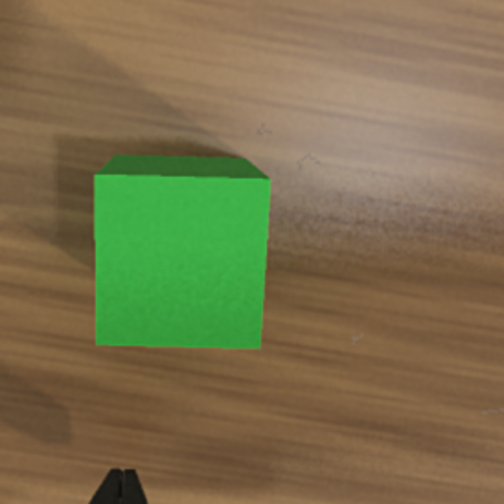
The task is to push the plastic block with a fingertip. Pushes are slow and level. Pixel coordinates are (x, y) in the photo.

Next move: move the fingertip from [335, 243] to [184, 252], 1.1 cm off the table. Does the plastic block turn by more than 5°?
Yes

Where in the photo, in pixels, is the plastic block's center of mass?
[179, 240]

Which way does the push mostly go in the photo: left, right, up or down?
left
